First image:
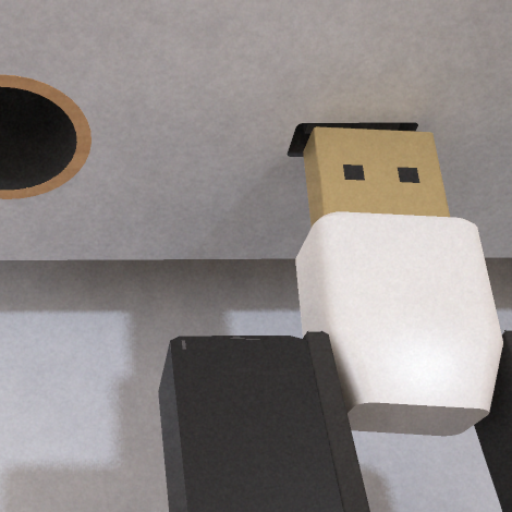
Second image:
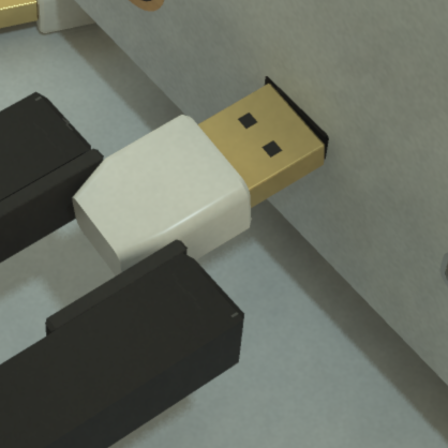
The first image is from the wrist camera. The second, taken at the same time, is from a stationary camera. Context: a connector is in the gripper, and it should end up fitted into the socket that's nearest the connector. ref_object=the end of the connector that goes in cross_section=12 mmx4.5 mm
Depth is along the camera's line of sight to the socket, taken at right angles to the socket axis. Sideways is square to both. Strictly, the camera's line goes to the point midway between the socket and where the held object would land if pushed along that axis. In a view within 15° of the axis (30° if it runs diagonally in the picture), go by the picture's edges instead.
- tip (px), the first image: [366, 141]
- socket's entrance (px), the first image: [351, 140]
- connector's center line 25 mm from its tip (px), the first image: [401, 366]
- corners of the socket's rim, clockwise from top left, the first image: [297, 123], [420, 122], [402, 156], [285, 157]
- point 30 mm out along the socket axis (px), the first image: [430, 401]
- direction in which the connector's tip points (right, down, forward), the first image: [0.06, -0.87, 0.49]
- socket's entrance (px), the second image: [295, 117]
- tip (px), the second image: [297, 123]
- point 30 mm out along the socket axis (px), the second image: [104, 230]
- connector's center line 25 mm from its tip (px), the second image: [131, 220]
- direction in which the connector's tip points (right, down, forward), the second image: [0.84, -0.49, 0.24]
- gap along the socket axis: 1 mm
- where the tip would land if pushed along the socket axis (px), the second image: [301, 120]
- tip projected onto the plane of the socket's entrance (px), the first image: [364, 136]

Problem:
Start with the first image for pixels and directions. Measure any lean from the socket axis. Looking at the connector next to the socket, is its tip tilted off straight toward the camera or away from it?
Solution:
Its tip is tilted off toward the camera.

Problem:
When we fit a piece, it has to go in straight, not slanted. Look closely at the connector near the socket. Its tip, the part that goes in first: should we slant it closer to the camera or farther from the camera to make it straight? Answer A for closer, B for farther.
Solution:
B

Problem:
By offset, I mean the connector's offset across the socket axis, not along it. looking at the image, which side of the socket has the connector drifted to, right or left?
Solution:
right

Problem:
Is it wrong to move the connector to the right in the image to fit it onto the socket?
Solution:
Yes

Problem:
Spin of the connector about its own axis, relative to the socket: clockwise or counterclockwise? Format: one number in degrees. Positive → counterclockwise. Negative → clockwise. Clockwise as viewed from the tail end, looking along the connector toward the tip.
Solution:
0

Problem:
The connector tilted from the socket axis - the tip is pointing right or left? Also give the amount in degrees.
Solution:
right, 6°

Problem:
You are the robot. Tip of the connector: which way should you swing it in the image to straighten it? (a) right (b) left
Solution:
b

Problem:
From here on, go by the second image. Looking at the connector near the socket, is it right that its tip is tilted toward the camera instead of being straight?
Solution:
Yes

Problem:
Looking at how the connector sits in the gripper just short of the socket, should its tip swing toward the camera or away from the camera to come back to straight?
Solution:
Its tip should swing 7° away from the camera.
